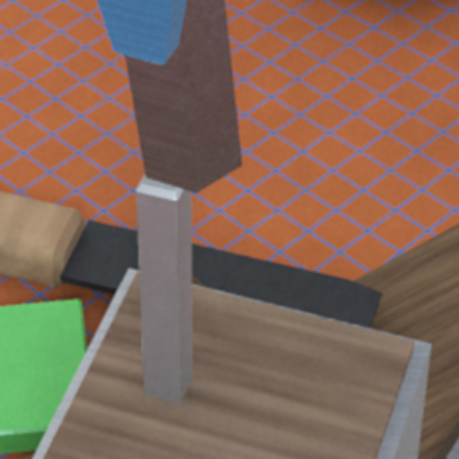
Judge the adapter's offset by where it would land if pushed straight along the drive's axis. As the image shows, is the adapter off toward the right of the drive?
Yes

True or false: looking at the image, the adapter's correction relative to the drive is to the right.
False

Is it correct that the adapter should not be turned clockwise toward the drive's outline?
Yes

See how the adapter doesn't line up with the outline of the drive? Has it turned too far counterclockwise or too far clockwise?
clockwise

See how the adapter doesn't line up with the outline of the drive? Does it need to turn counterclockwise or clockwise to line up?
counterclockwise

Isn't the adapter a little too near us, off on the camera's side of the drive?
Yes

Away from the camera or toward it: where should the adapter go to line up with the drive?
Away from it

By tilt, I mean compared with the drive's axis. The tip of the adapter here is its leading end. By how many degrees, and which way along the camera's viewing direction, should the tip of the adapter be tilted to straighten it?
8° toward the camera

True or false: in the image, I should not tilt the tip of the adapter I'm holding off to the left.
False
